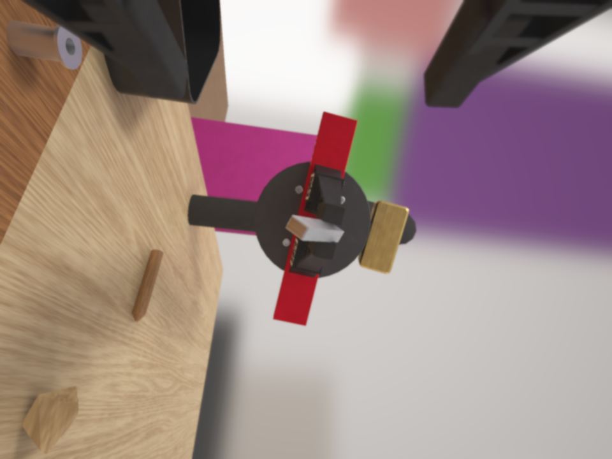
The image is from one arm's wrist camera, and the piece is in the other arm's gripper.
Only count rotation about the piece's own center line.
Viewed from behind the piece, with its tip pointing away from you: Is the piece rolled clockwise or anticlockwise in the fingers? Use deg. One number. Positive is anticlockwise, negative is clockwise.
18
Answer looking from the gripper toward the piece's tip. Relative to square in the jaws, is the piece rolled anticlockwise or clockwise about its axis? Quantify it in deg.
18 degrees anticlockwise
